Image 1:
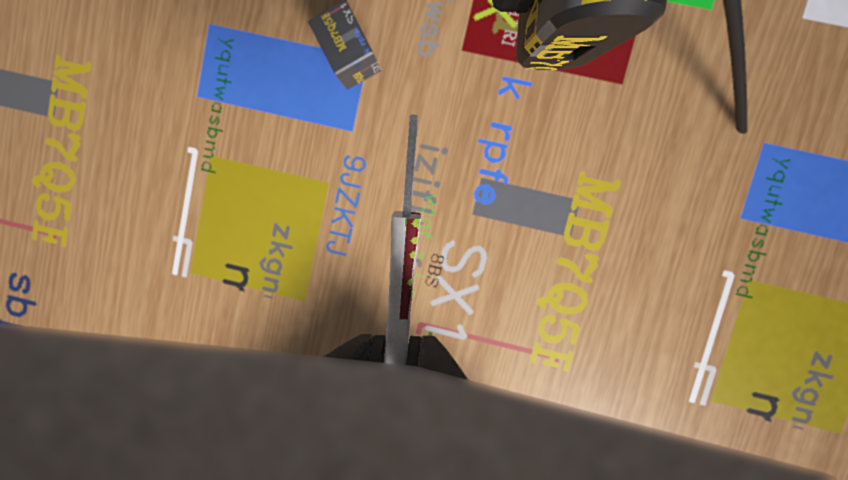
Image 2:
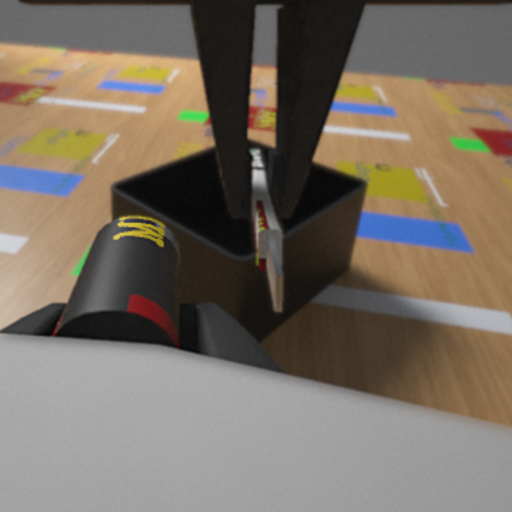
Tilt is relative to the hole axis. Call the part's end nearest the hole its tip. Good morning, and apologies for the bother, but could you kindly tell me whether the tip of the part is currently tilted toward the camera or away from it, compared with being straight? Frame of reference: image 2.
Away
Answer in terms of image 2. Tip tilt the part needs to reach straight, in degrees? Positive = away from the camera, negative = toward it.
-3.1°
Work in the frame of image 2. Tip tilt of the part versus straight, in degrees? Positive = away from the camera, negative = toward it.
+3.1°
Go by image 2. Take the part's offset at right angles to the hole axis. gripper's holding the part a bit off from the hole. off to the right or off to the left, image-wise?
to the right
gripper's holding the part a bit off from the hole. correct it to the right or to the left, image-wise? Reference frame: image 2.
to the left
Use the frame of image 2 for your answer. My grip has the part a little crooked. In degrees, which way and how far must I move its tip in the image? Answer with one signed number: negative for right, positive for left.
-4.4°
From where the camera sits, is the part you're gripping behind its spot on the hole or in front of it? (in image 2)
Behind
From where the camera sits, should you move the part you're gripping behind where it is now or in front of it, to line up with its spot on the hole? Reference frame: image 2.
In front
